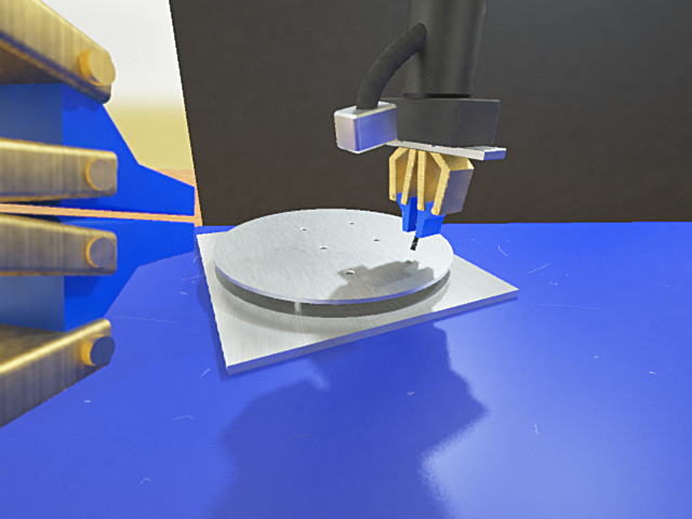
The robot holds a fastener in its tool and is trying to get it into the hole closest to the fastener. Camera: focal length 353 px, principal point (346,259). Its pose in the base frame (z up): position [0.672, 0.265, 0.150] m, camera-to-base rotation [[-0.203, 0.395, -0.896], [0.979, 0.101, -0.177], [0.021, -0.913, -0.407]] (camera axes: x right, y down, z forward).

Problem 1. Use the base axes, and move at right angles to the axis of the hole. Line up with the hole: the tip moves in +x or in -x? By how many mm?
Can't tell exactly from this view: somewhere between 0.0 mm and 10.0 mm +x. A closer look or another angle would help.

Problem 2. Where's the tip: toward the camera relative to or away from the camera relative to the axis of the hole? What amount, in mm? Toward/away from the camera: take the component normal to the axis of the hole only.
Unclear from this view: somewhere between 4.0 mm toward and 6.0 mm away. I'd look again from closer, or from another side.

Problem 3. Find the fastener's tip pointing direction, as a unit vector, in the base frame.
[0.26, -0.20, -0.95]

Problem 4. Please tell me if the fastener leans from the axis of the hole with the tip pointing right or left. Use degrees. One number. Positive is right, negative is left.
-12

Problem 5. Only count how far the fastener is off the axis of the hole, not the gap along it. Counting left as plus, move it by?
2.1 mm

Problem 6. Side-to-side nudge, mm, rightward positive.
-2.1 mm

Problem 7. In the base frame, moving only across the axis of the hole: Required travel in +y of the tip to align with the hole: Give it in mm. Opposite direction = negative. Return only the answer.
-2.1

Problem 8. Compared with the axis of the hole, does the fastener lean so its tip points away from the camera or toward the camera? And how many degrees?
Hard to tell from this view: somewhere between 45 degrees toward and 5 degrees toward. I'd look again from closer, or from another side.

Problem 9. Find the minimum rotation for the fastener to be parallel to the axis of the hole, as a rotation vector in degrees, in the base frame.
[12, 15, 0]

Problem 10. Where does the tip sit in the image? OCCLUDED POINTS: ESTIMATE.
(412,250)

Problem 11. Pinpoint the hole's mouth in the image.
(408,261)

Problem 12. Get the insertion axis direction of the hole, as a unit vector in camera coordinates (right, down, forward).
[-0.02, 0.91, 0.41]

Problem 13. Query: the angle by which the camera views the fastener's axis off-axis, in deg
83 degrees

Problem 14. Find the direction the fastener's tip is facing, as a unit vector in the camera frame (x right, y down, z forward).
[-0.27, 0.94, 0.19]

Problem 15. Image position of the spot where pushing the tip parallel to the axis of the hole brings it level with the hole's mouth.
(411,260)

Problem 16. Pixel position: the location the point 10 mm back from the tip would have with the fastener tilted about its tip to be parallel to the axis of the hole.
(413,239)

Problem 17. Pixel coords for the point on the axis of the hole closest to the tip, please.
(409,250)

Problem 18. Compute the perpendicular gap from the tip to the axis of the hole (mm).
2.9 mm
